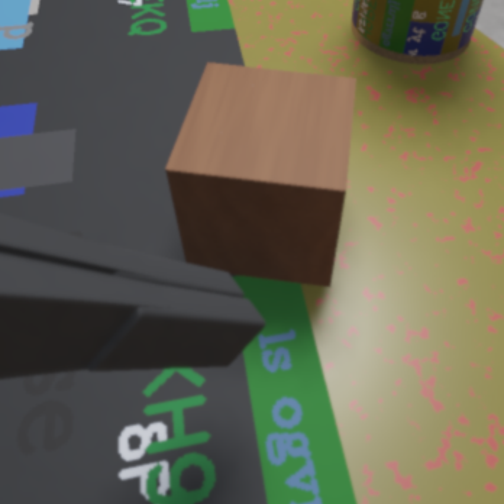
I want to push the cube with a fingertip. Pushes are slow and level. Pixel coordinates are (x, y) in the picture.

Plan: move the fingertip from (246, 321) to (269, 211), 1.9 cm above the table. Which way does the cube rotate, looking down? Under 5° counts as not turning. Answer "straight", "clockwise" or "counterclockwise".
straight
